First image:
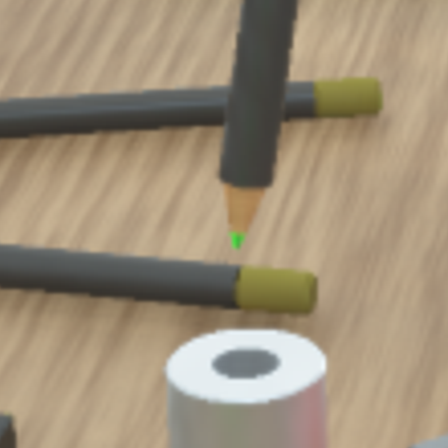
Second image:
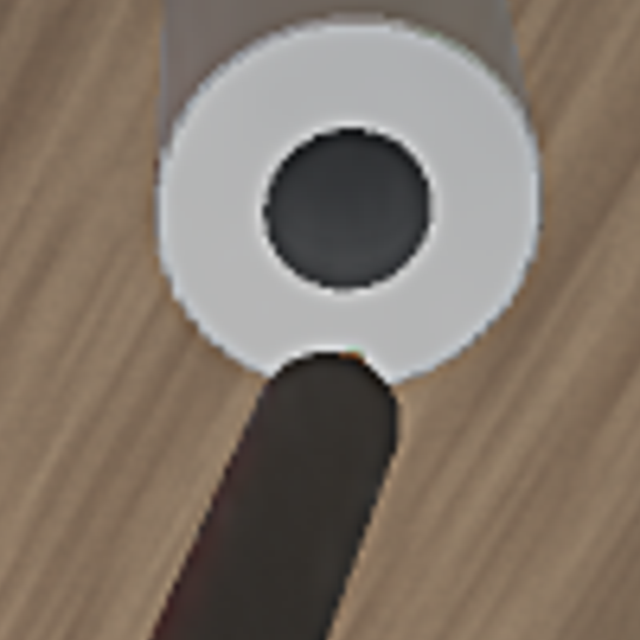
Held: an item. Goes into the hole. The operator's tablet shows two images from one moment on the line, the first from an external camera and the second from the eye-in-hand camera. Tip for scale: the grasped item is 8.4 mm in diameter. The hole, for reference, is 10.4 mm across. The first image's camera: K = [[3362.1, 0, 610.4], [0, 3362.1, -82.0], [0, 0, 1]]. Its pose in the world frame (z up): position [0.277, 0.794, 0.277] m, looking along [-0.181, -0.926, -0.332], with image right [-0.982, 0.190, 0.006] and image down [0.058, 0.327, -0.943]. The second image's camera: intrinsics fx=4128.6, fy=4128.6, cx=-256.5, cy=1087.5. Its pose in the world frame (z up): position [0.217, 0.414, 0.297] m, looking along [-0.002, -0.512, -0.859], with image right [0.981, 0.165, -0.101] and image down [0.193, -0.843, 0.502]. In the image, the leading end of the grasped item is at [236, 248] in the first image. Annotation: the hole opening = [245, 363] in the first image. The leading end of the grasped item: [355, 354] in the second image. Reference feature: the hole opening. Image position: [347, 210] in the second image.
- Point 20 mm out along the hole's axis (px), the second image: [356, 320]

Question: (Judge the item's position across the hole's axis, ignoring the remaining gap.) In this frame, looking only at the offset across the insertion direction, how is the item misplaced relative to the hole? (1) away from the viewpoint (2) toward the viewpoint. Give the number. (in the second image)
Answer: 1

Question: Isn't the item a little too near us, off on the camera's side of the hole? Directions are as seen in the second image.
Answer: No
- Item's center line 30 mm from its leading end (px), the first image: [262, 60]
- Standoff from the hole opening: 17.9 mm

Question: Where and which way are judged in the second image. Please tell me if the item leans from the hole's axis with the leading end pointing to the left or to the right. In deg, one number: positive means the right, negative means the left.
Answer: 9

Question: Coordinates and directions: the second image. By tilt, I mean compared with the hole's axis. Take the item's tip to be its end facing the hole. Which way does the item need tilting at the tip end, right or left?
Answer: Left
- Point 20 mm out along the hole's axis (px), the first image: [241, 242]
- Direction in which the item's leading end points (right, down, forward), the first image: [-0.16, 0.95, 0.27]
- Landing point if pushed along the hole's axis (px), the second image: [347, 254]
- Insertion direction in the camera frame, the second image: [0.10, -0.50, 0.86]
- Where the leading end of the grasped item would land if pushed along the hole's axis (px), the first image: [239, 355]

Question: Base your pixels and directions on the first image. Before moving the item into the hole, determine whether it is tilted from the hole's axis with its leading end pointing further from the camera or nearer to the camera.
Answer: Nearer

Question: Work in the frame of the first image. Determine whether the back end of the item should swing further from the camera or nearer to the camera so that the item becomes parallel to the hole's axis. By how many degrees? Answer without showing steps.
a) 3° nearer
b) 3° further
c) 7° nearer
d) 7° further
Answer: a

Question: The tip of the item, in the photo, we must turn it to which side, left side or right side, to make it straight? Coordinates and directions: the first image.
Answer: right
